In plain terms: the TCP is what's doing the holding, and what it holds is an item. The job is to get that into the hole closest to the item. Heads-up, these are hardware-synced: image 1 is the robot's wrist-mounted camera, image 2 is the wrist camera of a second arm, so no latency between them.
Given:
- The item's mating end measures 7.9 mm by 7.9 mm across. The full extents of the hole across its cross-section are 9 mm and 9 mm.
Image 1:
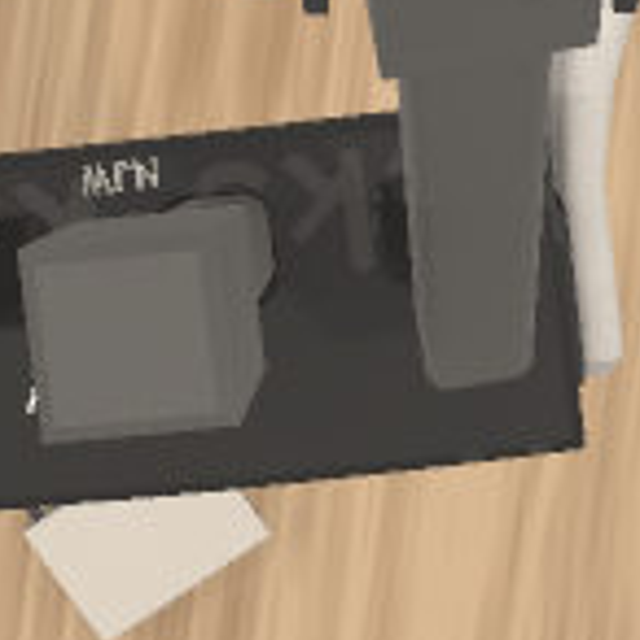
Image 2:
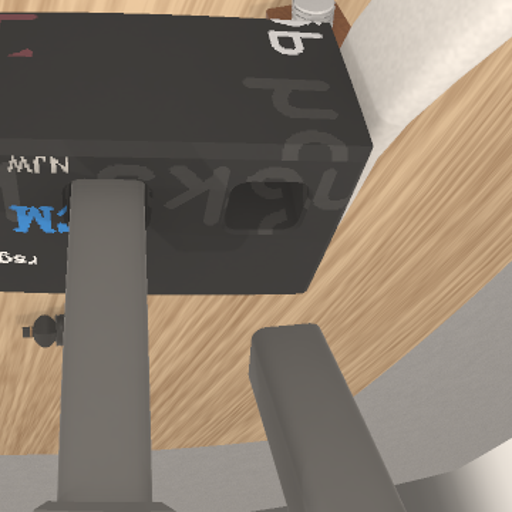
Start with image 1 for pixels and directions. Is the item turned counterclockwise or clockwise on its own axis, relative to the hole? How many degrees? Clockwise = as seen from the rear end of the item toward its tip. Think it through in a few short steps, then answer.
Across its tip, its midline runs from (421, 344) to (525, 325)
Matched to the hole, that would run from (420, 341) to (525, 328)
So it's rolled about 3° counterclockwise
Answer: Counterclockwise, 3°
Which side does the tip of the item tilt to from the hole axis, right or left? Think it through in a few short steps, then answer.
Tip at (473, 335)
30 mm back along its center line: (471, 171)
If it were straight, that would be at (491, 396)
The difference has a component of 17.7 px left
At about 16.35 px/mm, that's 17.7 / 16.35 = 1.1 mm
Its rear end leans asin(1.1 / 30) = 2° that way, so its tip points right
Answer: Right
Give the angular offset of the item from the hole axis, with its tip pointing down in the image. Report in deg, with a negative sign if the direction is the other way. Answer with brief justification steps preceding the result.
Tip at (473, 335)
30 mm back along its center line: (471, 171)
If it were straight, that would be at (491, 396)
The difference has a component of 220.1 px up in the image
At about 16.05 px/mm, that's 220.1 / 16.05 = 13.7 mm
Its rear end leans asin(13.7 / 30) = 27° that way, so its tip points down in the image
Answer: 27
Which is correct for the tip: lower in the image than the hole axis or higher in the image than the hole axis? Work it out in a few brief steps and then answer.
Tip at (473, 335), hole at (433, 227)
Gap along the axis ≈ 14.5 mm
Pushed straight in, it lands at (466, 313)
Its miss has a component of 86.0 px down in the image
Scale that way ≈ 12.02 px/mm
Offset = 86.0 / 12.02 = 7.2 mm
Answer: Lower
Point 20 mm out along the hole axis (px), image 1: (438, 247)
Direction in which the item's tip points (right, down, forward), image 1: [0.01, 0.56, 0.83]
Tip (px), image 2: (284, 354)
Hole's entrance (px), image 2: (266, 209)
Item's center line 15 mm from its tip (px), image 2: (321, 449)
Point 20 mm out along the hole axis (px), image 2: (291, 373)
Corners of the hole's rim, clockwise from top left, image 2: (233, 183), (313, 184), (295, 232), (221, 232)
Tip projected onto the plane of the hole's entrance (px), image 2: (268, 246)
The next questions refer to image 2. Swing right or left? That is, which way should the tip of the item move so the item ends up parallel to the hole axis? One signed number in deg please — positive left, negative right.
-9
